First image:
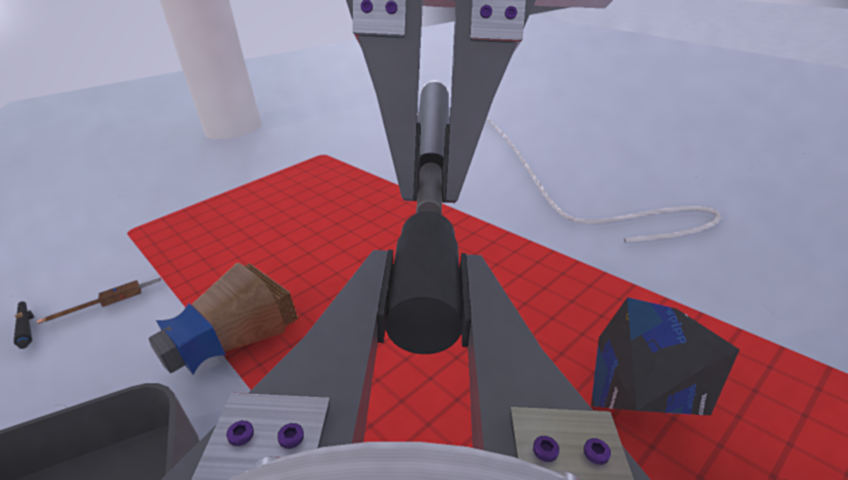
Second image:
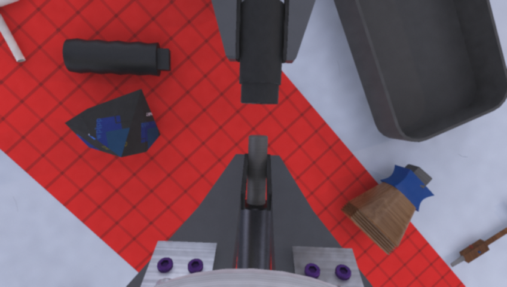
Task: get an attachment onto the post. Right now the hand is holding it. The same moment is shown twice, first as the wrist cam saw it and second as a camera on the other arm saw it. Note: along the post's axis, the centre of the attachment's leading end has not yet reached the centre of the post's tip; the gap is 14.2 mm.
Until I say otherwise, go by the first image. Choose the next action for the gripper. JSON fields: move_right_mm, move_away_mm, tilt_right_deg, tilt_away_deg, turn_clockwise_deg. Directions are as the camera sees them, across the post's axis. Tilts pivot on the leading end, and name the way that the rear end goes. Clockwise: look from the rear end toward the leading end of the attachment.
{"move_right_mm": 0.0, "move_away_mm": 0.0, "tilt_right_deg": 0, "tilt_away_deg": 0, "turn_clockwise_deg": 0}
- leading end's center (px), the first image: (428, 234)
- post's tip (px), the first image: (429, 211)
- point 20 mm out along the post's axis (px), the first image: (427, 244)
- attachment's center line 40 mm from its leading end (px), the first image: (423, 321)
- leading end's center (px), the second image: (259, 103)
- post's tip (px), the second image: (258, 135)
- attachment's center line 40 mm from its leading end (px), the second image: (262, 9)
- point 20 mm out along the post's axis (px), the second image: (259, 90)
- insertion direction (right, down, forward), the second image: [-0.03, 0.99, 0.11]
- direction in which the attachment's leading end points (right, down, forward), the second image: [-0.03, 0.99, 0.11]
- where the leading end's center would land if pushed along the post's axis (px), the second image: (258, 135)
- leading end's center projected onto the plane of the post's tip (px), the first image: (429, 211)

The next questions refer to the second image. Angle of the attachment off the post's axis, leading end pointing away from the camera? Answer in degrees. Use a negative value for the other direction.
0

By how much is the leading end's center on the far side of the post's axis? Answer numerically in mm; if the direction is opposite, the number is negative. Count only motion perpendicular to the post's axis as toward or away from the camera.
0.0

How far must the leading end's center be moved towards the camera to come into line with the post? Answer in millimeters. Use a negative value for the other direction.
0.0
